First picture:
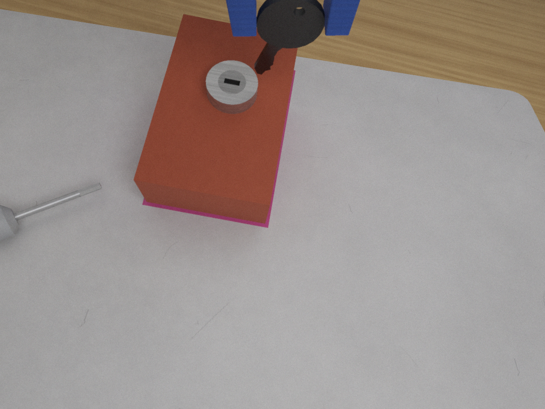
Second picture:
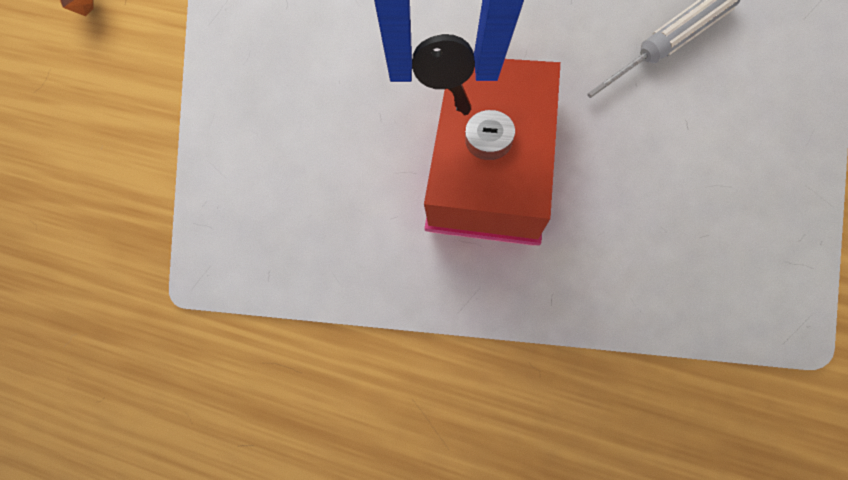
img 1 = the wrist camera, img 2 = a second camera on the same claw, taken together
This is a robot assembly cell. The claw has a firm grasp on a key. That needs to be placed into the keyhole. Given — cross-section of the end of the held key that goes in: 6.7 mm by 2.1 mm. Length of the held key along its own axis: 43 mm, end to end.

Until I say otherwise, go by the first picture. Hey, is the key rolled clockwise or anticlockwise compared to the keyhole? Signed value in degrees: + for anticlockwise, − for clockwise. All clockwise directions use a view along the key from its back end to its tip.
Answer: 10
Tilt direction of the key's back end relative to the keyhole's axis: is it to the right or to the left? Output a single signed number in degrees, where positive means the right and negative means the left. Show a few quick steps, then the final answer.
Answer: Tip at (259, 71)
30 mm back along its center line: (288, 24)
If it were straight, that would be at (264, 19)
The difference has a component of 24.8 px to the right
At about 2.77 px/mm, that's 24.8 / 2.77 = 9.0 mm
Its back end leans asin(9.0 / 30) = 17° that way, so its tip points to the left
Final answer: 17
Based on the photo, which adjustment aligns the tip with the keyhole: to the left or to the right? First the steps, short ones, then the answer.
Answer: Tip at (259, 71), keyhole at (232, 82)
Gap along the axis ≈ 11.1 mm
Pushed straight in, it lands at (257, 87)
Its miss has a component of 26.0 px to the right
Scale that way ≈ 2.21 px/mm
Offset = 26.0 / 2.21 = 11.8 mm
Final answer: Left
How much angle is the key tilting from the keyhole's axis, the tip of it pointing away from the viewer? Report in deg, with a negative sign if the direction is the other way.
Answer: 1
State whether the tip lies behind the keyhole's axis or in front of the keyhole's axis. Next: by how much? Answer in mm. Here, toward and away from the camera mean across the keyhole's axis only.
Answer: 1.9 mm in front
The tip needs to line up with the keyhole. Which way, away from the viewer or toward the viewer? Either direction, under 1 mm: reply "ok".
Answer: Away
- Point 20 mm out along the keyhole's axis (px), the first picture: (231, 52)
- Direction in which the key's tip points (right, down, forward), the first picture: [-0.38, 0.28, 0.88]
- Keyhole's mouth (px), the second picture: (490, 130)
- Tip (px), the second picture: (466, 113)
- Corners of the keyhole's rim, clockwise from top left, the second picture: (483, 127), (497, 128), (497, 133), (482, 132)
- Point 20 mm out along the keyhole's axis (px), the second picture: (493, 102)
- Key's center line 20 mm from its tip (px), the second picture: (452, 83)
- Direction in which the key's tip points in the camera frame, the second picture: [0.38, 0.32, 0.87]
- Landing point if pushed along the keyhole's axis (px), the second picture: (465, 127)
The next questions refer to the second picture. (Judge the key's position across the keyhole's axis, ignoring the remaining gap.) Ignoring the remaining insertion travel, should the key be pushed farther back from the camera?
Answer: No.
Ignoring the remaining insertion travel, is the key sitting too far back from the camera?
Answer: Yes.
